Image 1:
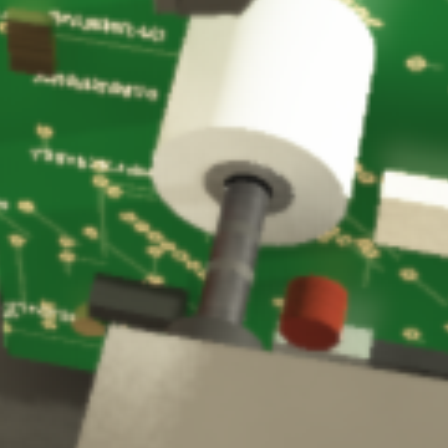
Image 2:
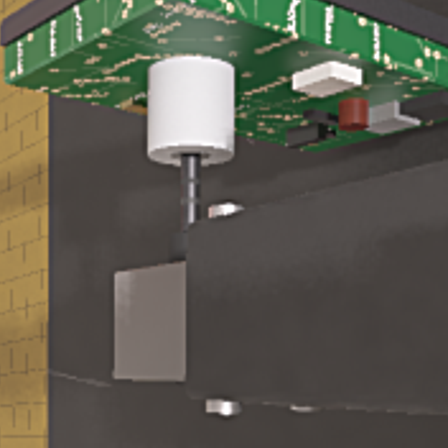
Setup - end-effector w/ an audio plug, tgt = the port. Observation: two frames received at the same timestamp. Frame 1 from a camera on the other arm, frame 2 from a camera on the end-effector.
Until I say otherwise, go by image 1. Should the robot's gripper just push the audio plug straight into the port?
Yes. It's lined up and straight, so guide it straight in.
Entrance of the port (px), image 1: [248, 188]
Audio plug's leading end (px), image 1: [247, 189]
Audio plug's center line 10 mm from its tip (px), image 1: [224, 297]
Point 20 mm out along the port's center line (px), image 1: [198, 413]
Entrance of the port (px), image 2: [190, 155]
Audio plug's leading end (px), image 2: [190, 156]
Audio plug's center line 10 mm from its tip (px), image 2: [190, 212]
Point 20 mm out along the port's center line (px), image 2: [189, 267]
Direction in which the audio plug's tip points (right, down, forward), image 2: [0.01, -1.00, 0.02]
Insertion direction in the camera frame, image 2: [0.01, -1.00, 0.01]
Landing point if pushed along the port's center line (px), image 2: [190, 155]
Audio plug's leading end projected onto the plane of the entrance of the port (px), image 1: [248, 188]
